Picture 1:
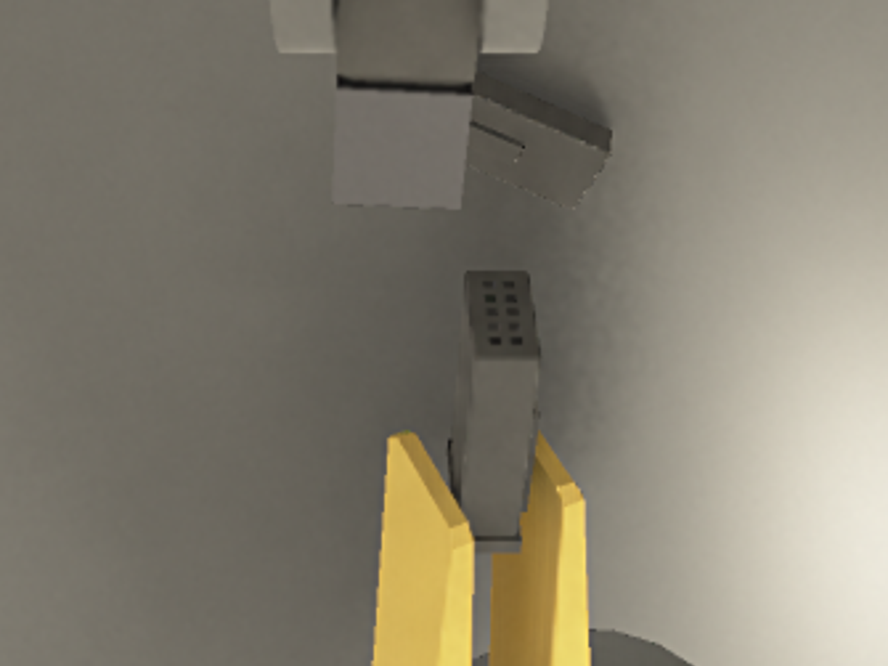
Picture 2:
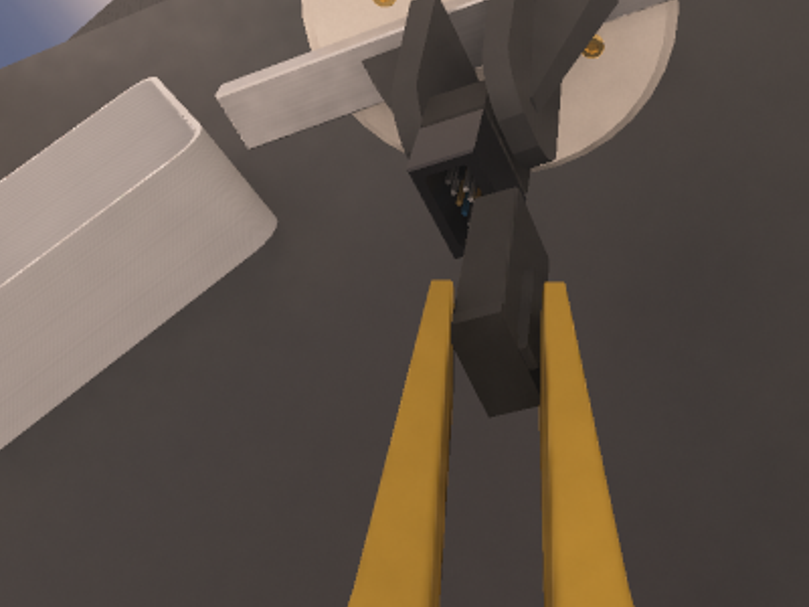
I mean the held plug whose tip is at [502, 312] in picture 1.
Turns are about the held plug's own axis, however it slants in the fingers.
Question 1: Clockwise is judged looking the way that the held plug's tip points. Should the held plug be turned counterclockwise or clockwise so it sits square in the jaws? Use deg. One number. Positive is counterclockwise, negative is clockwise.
-22
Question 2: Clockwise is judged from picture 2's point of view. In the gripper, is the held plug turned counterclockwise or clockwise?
counterclockwise
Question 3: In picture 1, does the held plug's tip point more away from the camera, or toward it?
toward
